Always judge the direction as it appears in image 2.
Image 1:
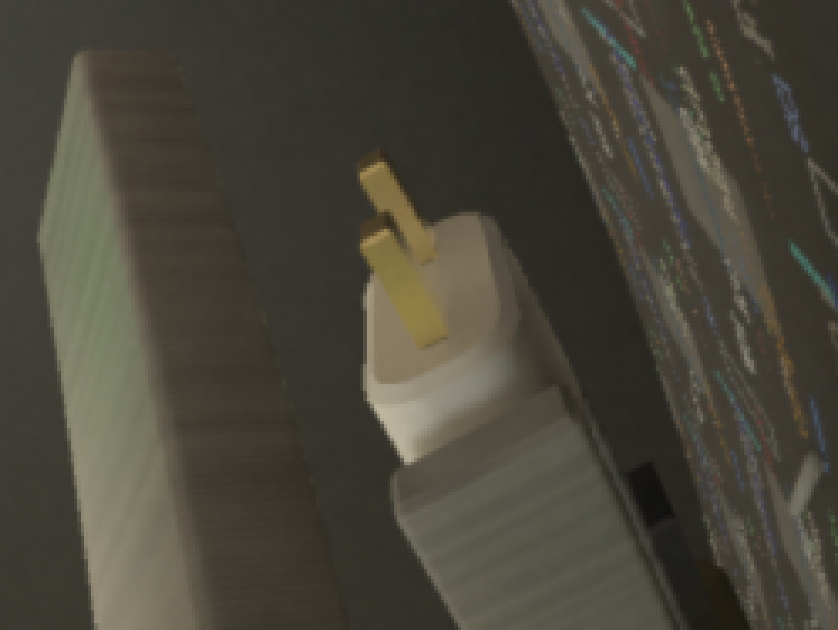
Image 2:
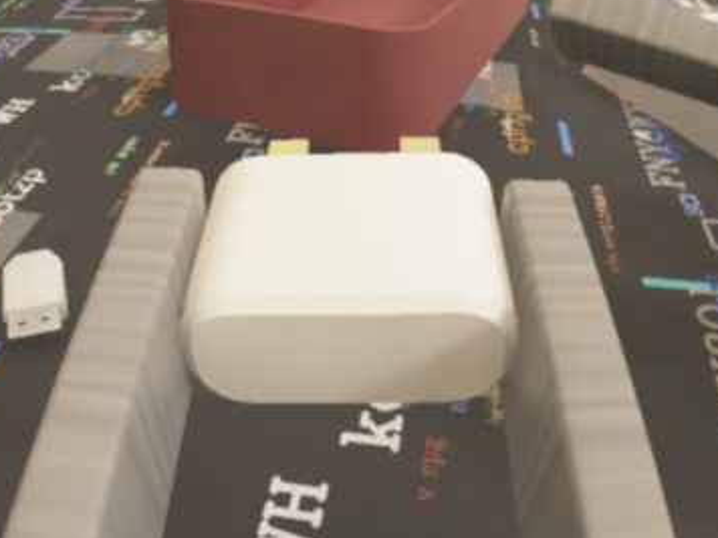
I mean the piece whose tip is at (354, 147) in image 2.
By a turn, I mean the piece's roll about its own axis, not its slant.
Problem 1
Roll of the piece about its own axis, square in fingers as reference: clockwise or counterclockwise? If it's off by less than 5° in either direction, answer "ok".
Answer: ok
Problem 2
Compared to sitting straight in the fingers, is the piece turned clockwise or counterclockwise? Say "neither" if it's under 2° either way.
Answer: Counterclockwise
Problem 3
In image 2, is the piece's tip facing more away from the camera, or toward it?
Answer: Away
